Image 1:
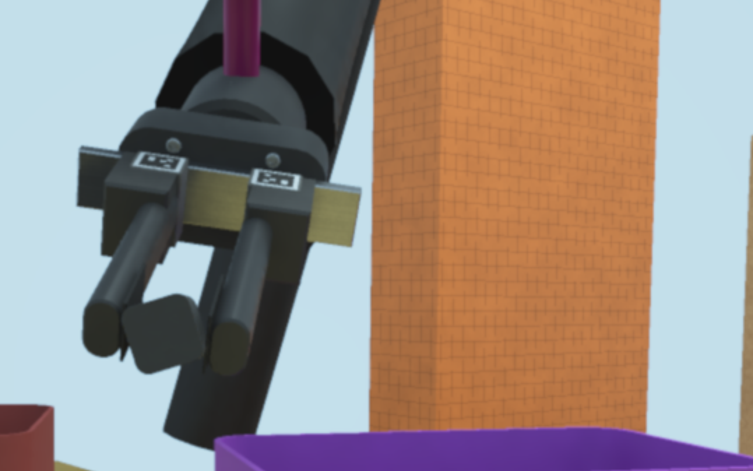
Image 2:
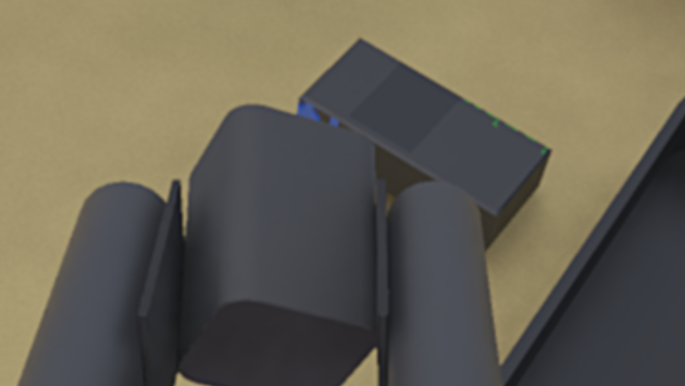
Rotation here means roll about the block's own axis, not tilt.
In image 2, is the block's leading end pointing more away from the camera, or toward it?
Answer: Away
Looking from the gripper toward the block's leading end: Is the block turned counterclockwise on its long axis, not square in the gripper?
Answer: No
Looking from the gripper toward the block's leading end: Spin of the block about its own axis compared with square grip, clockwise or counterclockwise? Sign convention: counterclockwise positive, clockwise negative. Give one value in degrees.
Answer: -26
